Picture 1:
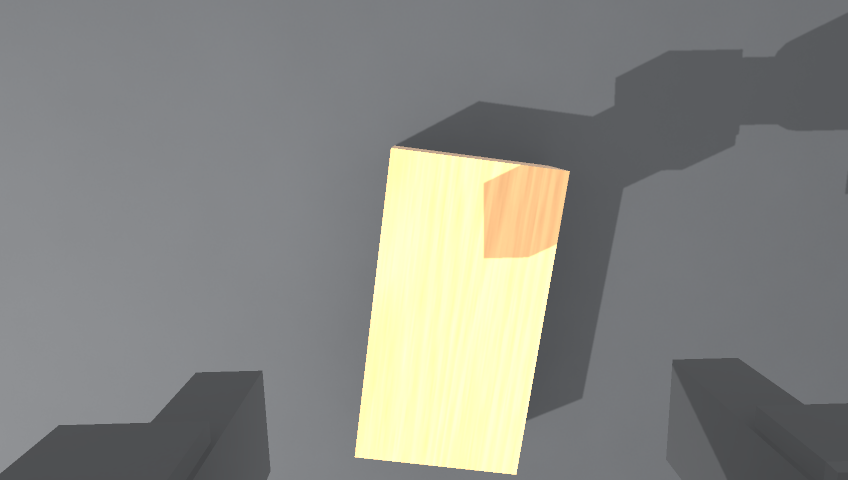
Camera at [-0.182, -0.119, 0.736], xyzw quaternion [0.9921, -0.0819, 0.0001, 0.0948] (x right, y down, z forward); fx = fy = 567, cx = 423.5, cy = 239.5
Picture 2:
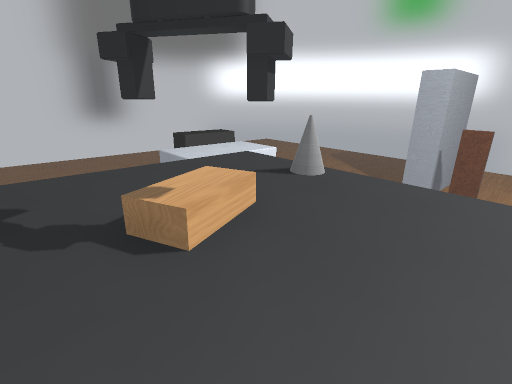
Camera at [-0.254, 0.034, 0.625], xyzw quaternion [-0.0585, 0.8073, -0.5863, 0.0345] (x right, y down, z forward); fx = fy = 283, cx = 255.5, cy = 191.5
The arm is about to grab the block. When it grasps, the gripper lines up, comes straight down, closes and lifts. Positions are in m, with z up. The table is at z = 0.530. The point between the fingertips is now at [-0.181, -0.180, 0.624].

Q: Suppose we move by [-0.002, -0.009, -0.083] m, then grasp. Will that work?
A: Yes.

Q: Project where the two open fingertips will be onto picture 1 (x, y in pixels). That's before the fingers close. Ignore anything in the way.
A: [327, 328] and [564, 322]

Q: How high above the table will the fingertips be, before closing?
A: 0.010 m

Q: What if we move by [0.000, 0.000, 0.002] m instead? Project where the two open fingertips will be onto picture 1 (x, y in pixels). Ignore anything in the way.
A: [265, 424] and [671, 412]

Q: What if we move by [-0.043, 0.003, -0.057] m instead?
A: [177, 340] and [452, 333]

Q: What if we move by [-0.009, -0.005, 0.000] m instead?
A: [232, 446] and [628, 434]

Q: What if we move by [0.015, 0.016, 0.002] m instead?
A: [320, 340] and [737, 329]
